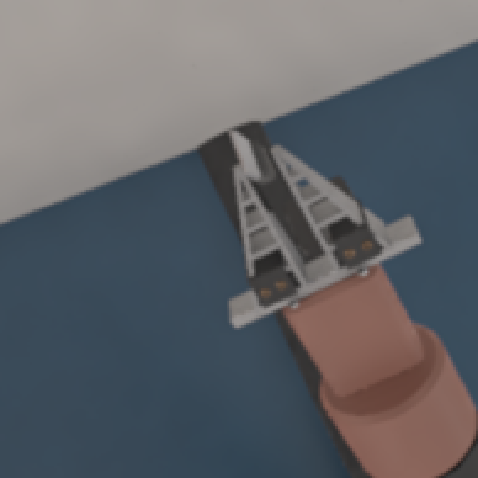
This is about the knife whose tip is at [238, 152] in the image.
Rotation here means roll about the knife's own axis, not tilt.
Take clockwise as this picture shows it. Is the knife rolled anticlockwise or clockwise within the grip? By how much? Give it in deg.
Clockwise, 6°

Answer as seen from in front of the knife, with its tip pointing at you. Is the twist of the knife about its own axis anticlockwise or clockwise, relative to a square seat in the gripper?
Clockwise

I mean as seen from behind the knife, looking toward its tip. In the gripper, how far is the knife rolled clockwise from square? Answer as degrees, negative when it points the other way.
-6
